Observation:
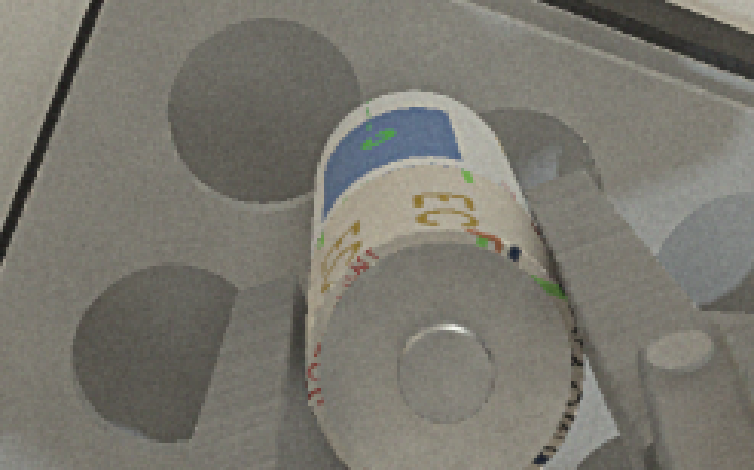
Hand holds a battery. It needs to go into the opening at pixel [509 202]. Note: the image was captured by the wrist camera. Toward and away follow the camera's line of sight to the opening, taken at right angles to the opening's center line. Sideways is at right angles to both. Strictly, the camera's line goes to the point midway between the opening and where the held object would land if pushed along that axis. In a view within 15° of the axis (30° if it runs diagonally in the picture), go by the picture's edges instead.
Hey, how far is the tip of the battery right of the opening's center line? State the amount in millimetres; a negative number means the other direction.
-11.0

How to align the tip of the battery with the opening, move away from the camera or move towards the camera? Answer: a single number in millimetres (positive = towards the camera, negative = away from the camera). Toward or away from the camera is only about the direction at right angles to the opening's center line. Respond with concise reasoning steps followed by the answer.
Tip at [413, 186], opening at [509, 202]
Gap along the axis ≈ 2.8 mm
Pushed straight in, it lands at [410, 178]
Its miss has a component of 63.0 px towards the camera
Scale that way ≈ 7.1 px/mm
Offset = 63.0 / 7.1 = 8.9 mm
Answer: -8.9

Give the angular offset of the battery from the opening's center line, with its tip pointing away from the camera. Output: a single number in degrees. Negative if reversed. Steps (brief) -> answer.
If it were straight, the battery would be seen about 23° from end-on
It's seen about 19° from end-on
Its tail end leans 23 - 19 = 4° towards the camera, so its tip points away from the camera
Answer: +4

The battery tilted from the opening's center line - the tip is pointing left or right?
right

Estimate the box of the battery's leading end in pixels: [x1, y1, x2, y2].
[315, 89, 510, 284]

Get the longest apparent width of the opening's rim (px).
194 px

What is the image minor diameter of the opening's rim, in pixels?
185 px

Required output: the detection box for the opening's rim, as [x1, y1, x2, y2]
[413, 107, 603, 296]

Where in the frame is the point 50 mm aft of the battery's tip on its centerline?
[445, 368]

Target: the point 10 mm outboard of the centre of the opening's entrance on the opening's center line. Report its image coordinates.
[525, 234]

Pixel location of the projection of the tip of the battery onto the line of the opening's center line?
[513, 211]

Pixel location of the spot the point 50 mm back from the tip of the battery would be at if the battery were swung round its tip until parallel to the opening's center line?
[485, 398]
